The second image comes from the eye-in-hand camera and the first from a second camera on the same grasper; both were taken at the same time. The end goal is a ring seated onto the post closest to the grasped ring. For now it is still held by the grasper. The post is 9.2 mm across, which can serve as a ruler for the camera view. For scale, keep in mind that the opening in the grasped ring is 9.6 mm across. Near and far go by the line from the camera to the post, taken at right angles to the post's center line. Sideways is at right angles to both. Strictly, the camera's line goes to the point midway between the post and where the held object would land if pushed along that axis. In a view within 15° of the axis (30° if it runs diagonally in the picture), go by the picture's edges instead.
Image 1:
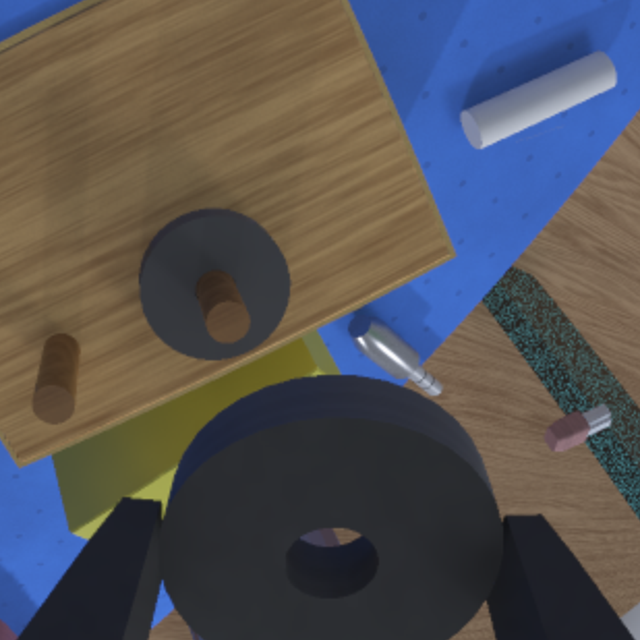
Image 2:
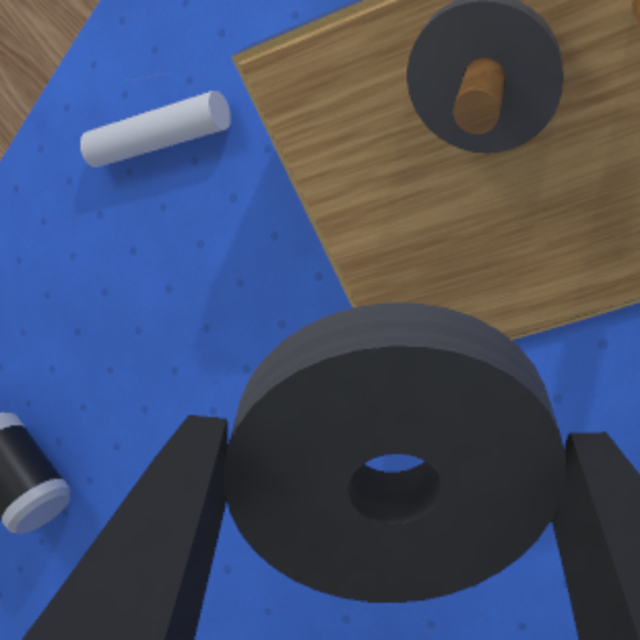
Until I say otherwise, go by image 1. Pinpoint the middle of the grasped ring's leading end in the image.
(329, 513)
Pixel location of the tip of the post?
(228, 322)
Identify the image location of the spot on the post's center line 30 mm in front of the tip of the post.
(249, 379)
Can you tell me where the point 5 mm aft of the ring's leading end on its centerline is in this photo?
(330, 540)
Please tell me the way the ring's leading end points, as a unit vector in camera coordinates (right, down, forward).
[0.11, -0.23, 0.97]
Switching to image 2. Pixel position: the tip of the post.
(476, 112)
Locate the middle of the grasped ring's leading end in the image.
(393, 438)
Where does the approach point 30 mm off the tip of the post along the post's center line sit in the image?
(460, 170)
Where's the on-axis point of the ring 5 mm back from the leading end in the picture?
(394, 466)
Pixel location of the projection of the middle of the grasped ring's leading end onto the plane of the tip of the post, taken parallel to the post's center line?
(472, 151)
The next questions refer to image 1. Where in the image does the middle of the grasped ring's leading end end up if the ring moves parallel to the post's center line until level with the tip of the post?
(229, 283)
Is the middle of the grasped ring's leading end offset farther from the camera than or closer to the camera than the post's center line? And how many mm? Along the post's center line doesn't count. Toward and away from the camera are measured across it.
closer, 7.8 mm
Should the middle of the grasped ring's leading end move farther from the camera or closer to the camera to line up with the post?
farther
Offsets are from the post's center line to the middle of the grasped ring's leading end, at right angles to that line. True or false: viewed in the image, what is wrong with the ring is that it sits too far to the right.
True
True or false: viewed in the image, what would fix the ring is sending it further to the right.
False
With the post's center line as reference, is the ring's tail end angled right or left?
left
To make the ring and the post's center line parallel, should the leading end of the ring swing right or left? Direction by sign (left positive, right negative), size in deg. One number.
+12
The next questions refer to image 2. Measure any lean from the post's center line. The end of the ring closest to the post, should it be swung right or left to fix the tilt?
It should be swung right.
